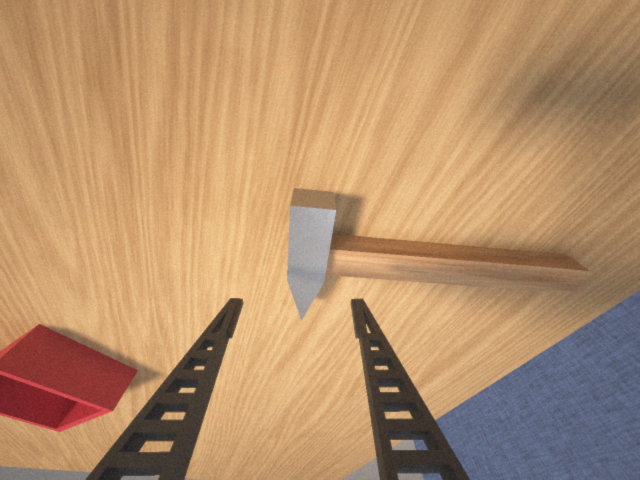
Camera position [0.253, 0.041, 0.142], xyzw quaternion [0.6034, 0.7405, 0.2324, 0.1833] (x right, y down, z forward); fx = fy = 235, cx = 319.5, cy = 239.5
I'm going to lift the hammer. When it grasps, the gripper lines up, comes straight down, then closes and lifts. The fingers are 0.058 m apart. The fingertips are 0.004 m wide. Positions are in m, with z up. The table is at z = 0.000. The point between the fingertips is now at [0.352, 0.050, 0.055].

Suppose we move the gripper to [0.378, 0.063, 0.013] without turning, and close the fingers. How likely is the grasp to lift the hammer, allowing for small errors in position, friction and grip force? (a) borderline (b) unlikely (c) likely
a
